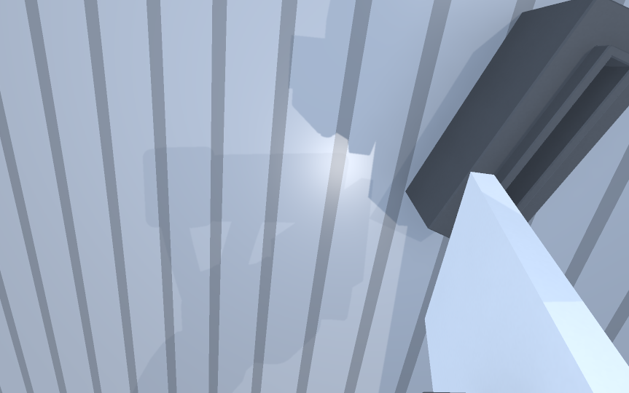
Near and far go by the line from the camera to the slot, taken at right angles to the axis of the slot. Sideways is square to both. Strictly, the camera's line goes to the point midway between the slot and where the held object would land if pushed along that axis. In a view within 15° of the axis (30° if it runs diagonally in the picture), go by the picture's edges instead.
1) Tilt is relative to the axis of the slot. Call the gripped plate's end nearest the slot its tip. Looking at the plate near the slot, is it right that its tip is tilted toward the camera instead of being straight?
No

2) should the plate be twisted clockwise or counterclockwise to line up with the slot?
clockwise

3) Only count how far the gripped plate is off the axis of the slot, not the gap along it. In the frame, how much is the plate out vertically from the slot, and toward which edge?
41.4 mm, toward the bottom edge

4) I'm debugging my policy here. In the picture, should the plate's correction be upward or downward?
Upward

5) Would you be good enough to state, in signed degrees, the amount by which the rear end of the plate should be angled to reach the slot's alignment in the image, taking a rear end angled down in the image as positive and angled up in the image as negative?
-10°
